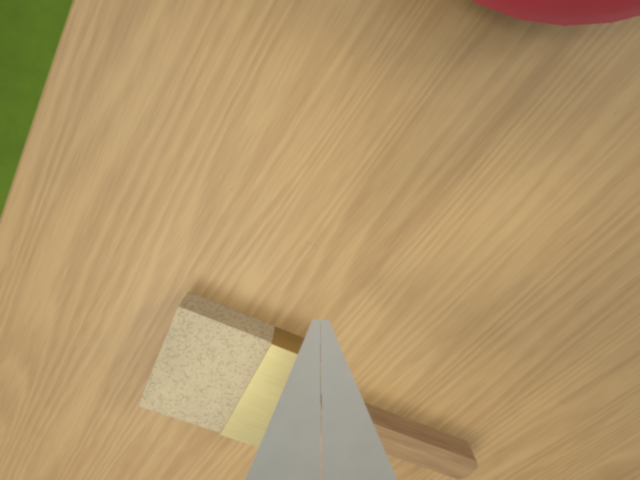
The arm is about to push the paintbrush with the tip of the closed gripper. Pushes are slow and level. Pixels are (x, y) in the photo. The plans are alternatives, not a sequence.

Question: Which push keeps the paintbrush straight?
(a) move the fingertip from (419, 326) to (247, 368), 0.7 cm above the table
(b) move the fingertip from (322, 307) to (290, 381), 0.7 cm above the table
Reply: (b)

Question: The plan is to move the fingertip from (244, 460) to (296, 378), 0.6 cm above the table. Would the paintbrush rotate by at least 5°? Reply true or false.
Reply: false

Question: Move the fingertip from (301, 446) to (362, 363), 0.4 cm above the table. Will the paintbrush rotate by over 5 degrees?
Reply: Yes.

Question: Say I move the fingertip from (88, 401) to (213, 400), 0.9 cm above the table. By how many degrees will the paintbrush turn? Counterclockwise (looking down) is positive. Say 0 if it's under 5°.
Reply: 0

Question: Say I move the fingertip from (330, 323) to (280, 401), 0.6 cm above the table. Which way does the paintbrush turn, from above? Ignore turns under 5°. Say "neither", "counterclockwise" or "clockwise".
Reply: neither

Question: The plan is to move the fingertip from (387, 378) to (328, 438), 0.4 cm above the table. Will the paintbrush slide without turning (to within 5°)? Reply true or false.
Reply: false

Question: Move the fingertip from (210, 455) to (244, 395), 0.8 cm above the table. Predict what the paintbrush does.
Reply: It slides, and turns clockwise by about 15° (seen from above).

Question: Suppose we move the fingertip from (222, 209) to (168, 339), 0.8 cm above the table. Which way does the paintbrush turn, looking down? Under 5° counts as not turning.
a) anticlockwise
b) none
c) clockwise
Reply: a

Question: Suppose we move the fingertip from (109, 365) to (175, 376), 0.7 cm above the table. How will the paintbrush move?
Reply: It slides along with almost no turn.
